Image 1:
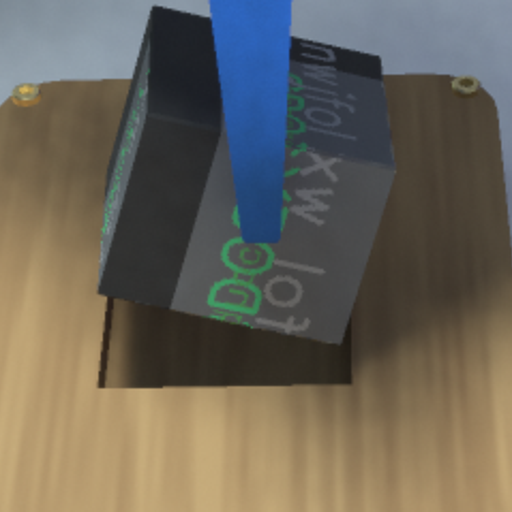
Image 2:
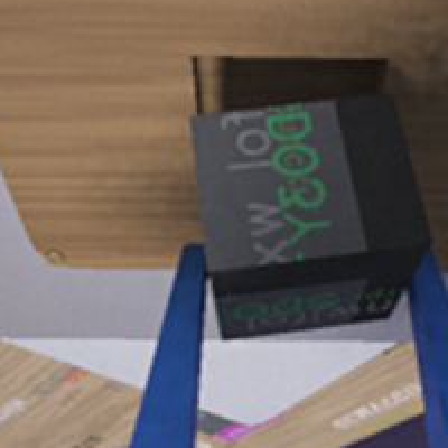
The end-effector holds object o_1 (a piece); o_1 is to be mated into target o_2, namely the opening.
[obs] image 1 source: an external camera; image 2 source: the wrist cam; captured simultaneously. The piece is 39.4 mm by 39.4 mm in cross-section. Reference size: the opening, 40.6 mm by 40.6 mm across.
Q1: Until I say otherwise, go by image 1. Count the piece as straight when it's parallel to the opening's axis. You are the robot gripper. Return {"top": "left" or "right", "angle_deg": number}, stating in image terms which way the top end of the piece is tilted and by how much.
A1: {"top": "right", "angle_deg": 17}
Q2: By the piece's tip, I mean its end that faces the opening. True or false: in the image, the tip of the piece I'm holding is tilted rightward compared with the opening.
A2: False
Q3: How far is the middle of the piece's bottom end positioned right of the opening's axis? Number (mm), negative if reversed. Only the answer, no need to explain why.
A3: -1.2
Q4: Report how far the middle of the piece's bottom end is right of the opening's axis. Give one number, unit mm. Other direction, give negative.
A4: -1.2
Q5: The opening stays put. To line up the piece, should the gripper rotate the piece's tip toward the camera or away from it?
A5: Rotate the tip 8° away from the camera.
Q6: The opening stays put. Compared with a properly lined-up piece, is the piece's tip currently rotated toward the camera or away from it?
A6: The tip is rotated 8° toward the camera.
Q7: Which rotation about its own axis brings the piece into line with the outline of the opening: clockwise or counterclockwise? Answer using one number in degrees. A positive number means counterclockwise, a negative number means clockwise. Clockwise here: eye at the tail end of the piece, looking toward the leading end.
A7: -1
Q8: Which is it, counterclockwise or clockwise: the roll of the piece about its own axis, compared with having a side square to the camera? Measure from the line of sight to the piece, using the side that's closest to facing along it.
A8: counterclockwise
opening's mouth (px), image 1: (228, 303)
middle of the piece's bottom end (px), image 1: (218, 257)
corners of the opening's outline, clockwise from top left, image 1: (114, 229), (349, 225), (352, 384), (97, 388)
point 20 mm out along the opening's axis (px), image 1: (223, 208)
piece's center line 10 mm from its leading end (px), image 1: (233, 205)
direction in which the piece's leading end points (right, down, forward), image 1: [-0.26, 0.90, 0.36]
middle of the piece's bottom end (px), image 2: (287, 161)
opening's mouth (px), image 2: (286, 137)
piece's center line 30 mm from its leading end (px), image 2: (310, 286)
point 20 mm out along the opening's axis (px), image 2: (288, 197)
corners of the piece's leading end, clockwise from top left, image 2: (191, 115), (389, 93), (360, 195), (207, 214)
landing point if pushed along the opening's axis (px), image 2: (286, 133)
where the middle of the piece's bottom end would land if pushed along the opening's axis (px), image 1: (221, 303)
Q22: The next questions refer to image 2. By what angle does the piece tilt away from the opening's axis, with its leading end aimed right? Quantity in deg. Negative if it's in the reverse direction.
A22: -8
